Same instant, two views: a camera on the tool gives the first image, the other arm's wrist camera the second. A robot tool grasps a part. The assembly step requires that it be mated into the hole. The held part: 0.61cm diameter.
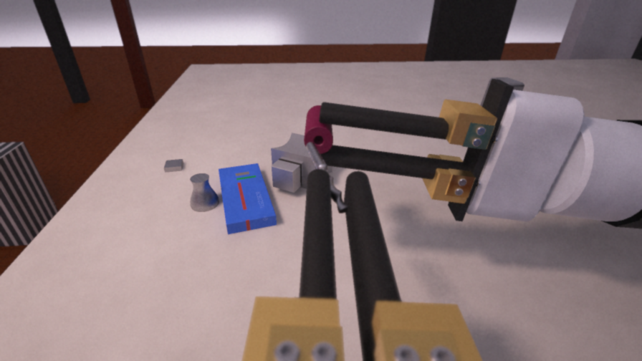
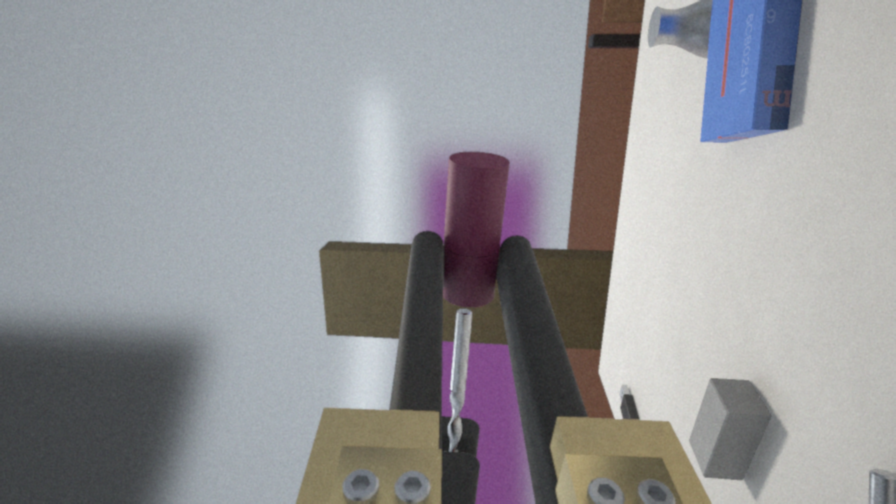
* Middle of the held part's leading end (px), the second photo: (464, 310)
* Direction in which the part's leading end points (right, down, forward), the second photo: [0.07, -0.97, -0.21]
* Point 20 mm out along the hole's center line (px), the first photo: (318, 152)

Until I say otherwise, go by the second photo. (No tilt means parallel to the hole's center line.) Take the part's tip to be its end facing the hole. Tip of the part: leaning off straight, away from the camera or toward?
Away

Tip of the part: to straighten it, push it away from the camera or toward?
Toward
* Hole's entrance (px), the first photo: (318, 140)
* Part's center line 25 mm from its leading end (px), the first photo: (318, 161)
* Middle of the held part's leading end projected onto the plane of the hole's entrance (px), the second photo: (466, 286)
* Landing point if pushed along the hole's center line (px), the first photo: (310, 139)
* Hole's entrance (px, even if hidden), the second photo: (467, 293)
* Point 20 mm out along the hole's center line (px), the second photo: (463, 336)
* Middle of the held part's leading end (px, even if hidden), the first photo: (310, 146)

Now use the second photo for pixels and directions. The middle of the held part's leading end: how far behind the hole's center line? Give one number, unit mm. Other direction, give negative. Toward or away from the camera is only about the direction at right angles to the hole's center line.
5.5

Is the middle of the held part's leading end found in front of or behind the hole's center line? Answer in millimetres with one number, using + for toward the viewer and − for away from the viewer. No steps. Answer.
-5.5
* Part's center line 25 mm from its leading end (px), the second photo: (459, 367)
